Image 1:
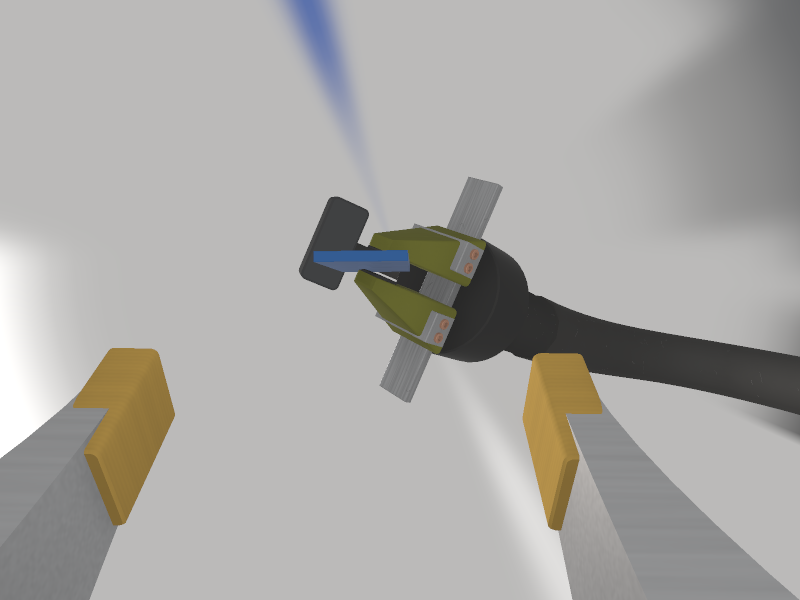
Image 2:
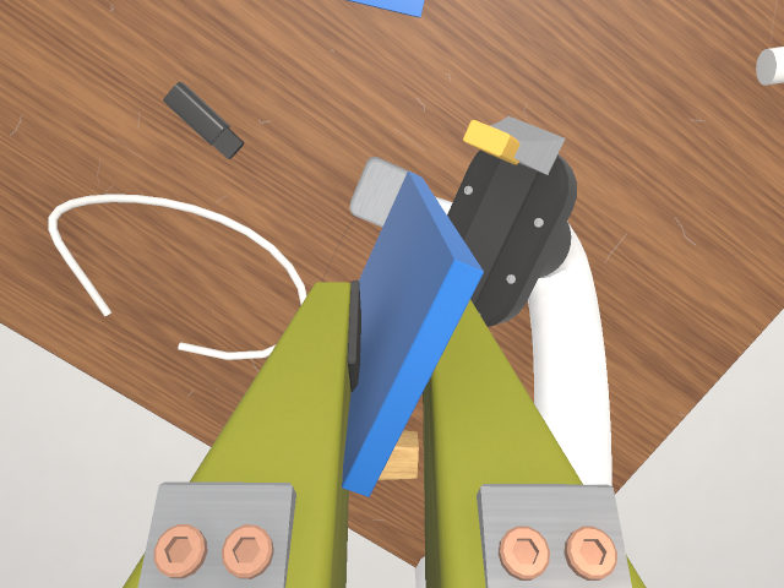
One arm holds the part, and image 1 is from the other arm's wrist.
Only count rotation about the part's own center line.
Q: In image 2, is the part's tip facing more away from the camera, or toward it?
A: Away

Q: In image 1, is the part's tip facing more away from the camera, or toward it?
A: Toward

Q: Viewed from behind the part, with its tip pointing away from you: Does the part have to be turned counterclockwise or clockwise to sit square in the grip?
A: Counterclockwise
